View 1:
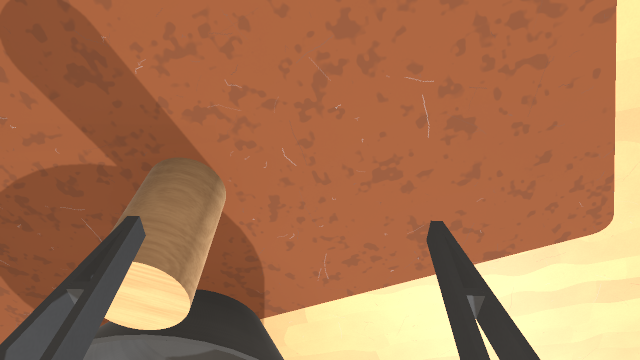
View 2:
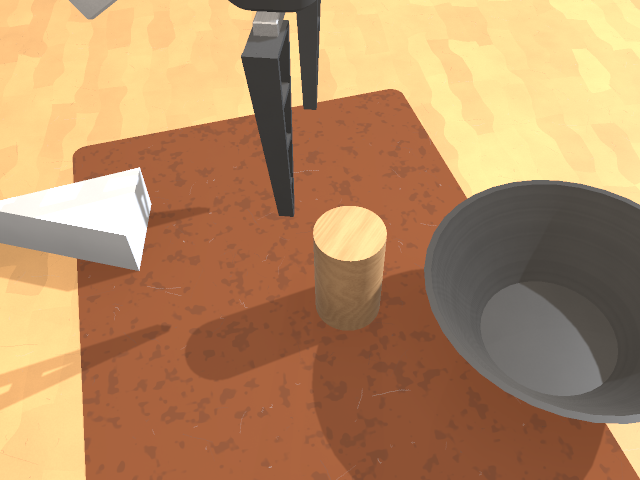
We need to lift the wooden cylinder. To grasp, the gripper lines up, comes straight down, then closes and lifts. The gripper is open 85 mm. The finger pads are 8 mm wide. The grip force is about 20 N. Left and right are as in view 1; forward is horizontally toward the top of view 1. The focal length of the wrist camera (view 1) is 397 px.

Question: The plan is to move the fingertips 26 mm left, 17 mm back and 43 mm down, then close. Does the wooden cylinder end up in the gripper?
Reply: No.
